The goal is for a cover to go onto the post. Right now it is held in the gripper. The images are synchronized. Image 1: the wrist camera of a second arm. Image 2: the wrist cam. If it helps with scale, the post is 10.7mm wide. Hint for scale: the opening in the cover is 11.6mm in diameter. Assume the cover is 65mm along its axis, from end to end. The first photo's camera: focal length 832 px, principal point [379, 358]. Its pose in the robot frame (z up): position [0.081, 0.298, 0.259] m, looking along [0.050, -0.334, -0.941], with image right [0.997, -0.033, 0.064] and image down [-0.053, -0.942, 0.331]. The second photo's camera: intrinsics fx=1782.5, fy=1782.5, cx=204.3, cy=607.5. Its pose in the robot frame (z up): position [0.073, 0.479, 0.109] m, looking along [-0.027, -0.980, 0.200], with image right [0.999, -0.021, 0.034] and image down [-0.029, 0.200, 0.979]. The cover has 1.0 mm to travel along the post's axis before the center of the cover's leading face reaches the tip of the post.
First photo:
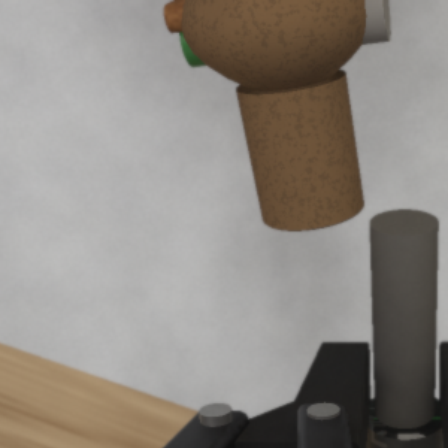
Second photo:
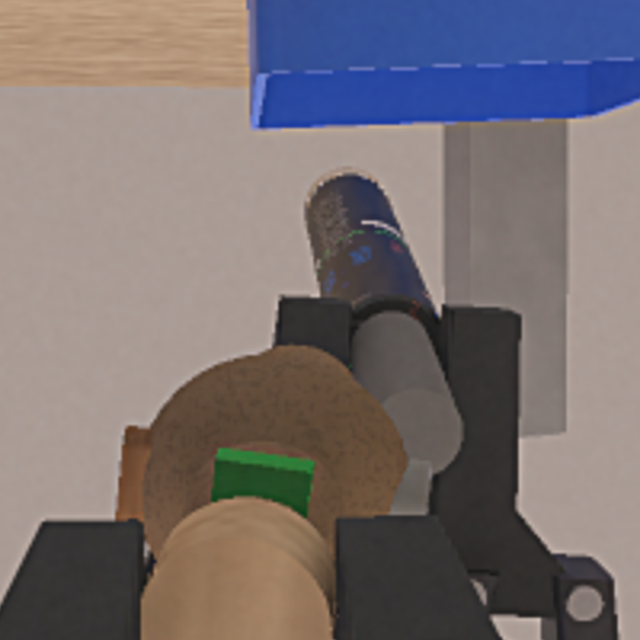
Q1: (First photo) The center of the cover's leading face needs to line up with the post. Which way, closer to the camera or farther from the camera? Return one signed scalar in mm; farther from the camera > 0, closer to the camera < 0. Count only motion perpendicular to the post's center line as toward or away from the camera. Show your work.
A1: The first photo: leading end at [313, 212], post at [404, 221]
The second photo: leading end at [293, 414], post at [415, 434]
Let g be the gap along the axis, d the offset away from the first photo's camera, and s the offset to the right in the first photo
s ≈ -14.0 mm
In the first photo it looks 1.6 mm out along the axis: 0.93 g + 0.37 d + 0.02 s = 1.6
In the second photo it looks -6.3 mm out along the axis: 0.32 g - 0.9 d + 0.31 s = -6.3
Solving: g = 1.0 mm, d = 2.5 mm
Answer: -2.5
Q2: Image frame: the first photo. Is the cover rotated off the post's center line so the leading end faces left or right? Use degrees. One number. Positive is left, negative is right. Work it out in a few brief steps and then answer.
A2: Leading end at [313, 212]
20 mm back along its center line: [291, 81]
If it were straight, that would be at [305, 81]
The difference has a component of 14.6 px left
At about 6.94 px/mm, that's 14.6 / 6.94 = 2.1 mm
Its back end leans asin(2.1 / 20) = 6° that way, so its leading end points right
Answer: -6
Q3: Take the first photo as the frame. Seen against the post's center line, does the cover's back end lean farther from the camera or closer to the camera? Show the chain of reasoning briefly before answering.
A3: If it were straight, the cover would be seen about 69° from end-on
It's seen about 71° from end-on
Its back end leans 71 - 69 = 2° farther from the camera, so its leading end points closer to the camera
Answer: Farther
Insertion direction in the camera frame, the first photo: [0.02, 0.85, 0.52]
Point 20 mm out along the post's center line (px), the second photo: [434, 493]
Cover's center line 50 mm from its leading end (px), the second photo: [252, 563]
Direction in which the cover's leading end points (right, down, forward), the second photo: [0.12, -0.36, 0.92]
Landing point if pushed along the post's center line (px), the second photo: [293, 411]
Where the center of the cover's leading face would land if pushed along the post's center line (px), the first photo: [314, 218]
